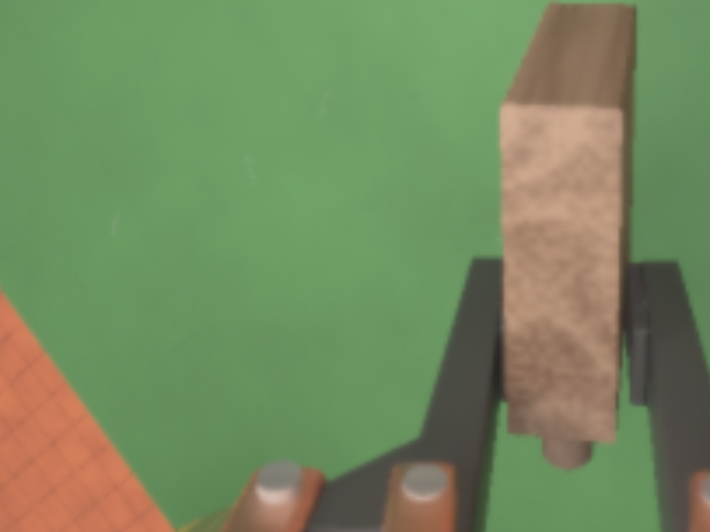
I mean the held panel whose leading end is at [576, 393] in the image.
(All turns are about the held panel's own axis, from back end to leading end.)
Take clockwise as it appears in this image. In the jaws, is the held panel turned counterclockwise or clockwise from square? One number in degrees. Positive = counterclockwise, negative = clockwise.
-5
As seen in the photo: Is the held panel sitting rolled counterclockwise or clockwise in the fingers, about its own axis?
Clockwise
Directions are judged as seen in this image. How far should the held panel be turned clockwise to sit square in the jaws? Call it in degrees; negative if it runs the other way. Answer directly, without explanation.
-5
